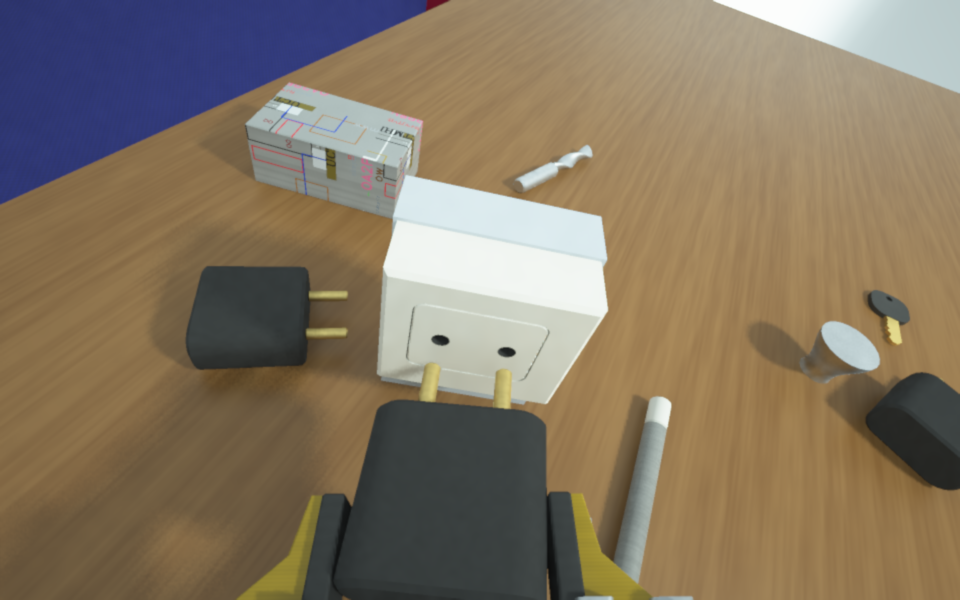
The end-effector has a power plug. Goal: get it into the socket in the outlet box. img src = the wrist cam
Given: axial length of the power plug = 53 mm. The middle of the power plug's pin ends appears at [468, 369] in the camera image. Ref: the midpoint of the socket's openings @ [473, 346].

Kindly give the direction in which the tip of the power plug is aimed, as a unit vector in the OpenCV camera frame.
[0.09, -0.75, 0.65]
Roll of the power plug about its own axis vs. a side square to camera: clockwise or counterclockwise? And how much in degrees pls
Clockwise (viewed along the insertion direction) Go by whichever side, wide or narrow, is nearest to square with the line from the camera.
4° counterclockwise
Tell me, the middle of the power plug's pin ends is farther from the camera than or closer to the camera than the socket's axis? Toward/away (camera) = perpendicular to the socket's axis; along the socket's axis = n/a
closer
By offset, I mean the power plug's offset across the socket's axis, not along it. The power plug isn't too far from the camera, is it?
No, it isn't.
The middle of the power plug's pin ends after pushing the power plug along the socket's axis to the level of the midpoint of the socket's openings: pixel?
[471, 342]
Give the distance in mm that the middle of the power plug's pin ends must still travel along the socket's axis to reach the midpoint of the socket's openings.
8.7 mm
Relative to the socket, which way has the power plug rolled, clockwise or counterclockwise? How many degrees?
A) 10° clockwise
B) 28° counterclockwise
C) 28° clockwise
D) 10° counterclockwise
D
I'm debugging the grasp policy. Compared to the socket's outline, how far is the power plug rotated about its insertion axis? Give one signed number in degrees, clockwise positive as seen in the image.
-10°
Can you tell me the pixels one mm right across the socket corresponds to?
3.6
